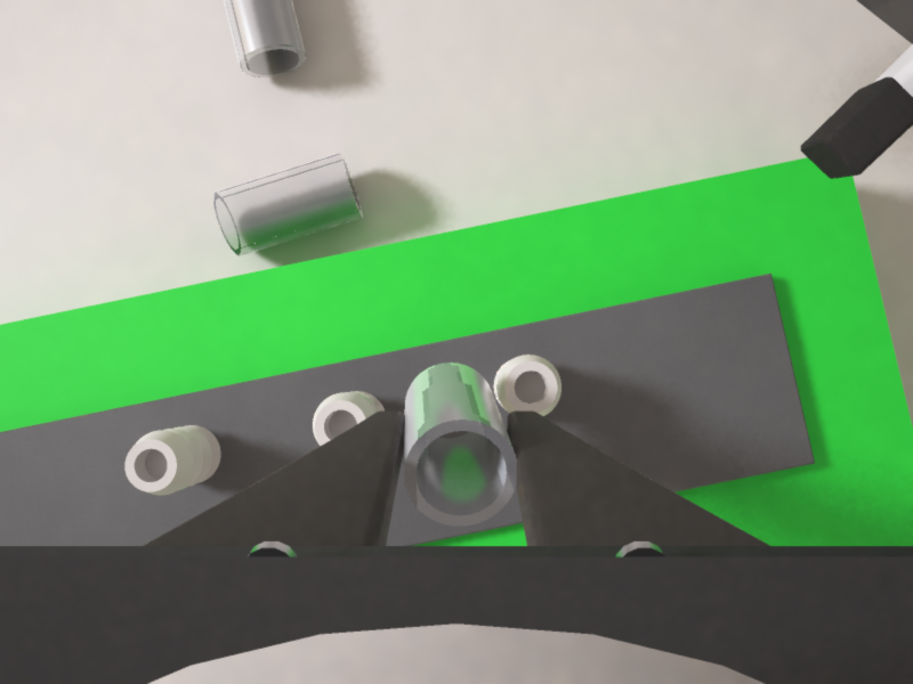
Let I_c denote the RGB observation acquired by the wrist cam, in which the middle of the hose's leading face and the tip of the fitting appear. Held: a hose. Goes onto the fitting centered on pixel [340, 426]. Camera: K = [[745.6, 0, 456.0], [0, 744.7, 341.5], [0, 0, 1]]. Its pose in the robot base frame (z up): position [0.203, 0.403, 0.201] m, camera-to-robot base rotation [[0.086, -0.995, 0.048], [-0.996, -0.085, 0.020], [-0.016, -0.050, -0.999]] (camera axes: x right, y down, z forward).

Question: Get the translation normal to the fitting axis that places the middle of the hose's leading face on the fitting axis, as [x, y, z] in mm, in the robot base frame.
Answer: [-6.3, 21.5, 0.0]
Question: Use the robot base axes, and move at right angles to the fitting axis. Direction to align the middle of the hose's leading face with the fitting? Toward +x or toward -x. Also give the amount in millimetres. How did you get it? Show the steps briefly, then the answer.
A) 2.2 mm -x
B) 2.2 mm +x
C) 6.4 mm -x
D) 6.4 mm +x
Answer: Move to the right ≈ -22.0 mm, along [0.09, -1.00, 0.00]
Move toward the bottom of the picture ≈ 4.4 mm, along [-1.00, -0.09, 0.00]
x: -22.0 × 0.09 + 4.4 × -1.0 = -6.4 mm
Final answer: C
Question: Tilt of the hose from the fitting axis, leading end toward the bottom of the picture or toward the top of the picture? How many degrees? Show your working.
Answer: Leading end at [449, 405]
30 mm back along its center line: [459, 463]
If it were straight, that would be at [444, 411]
The difference has a component of 52.3 px toward the bottom of the picture
At about 6.35 px/mm, that's 52.3 / 6.35 = 8.2 mm
Its rear end leans asin(8.2 / 30) = 16° that way, so its leading end points toward the top of the picture
Final answer: 16° up
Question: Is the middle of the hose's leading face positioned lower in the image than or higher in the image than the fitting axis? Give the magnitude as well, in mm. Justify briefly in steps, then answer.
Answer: Leading end at [449, 405], fitting at [340, 426]
Gap along the axis ≈ 2.6 mm
Pushed straight on, it lands at [449, 404]
Its miss has a component of 22.0 px toward the top of the picture
Scale that way ≈ 4.98 px/mm
Offset = 22.0 / 4.98 = 4.4 mm
Final answer: 4.4 mm higher
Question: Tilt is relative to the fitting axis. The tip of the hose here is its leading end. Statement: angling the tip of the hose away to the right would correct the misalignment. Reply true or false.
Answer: true
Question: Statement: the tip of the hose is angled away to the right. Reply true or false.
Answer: false
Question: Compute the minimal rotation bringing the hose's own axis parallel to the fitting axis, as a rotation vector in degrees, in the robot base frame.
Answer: [-6, 16, 0]
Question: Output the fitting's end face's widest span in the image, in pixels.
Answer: 53
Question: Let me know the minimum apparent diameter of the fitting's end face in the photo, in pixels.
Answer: 52
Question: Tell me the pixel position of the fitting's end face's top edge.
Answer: [340, 400]
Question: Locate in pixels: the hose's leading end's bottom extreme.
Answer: [448, 446]
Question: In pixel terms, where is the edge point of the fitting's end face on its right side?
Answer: [366, 426]
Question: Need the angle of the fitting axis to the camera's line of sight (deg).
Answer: 10
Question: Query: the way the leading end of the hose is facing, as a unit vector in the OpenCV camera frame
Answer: [-0.06, -0.23, 0.97]
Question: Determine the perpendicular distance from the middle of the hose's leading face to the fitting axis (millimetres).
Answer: 22.4
